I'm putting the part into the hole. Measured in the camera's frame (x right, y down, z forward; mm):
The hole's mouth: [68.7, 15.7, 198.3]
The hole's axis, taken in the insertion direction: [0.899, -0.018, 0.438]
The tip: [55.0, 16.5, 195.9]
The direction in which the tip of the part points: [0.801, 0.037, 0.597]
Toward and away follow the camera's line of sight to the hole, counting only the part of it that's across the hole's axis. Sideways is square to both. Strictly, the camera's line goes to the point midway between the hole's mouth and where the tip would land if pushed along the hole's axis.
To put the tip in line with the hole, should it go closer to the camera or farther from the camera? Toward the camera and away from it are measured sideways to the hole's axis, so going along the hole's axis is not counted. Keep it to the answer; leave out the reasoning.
closer
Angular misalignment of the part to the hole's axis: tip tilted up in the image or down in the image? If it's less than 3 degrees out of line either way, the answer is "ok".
ok
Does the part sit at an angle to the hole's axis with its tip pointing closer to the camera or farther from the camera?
farther
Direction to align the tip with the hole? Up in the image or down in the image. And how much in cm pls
up, 0.01 cm
